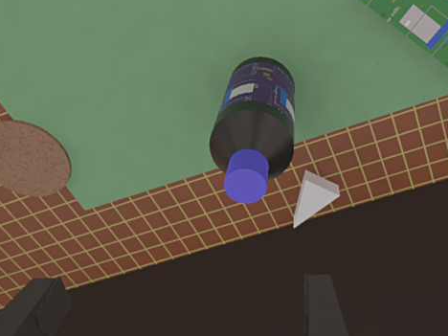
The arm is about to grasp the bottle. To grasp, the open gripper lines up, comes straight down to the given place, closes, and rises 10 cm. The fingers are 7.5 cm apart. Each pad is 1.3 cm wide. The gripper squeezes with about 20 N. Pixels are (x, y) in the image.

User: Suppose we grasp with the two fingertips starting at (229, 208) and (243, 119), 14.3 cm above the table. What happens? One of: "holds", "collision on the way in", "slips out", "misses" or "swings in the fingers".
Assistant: holds
